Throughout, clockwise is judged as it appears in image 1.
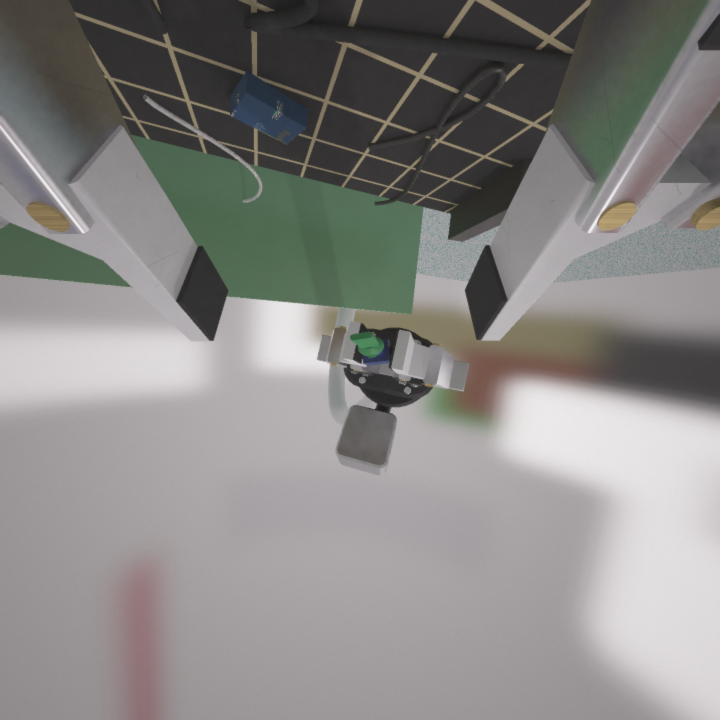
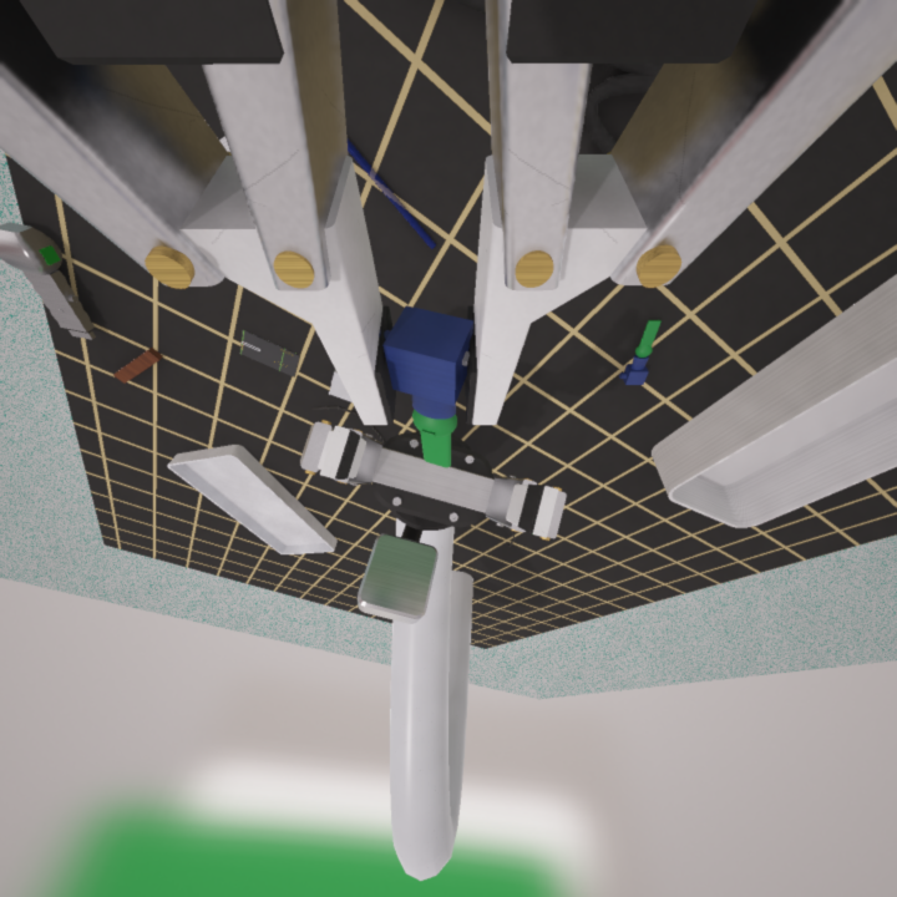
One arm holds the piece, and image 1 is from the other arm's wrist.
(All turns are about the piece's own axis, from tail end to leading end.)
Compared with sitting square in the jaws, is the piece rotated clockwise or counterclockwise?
Counterclockwise
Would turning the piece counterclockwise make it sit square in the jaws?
No
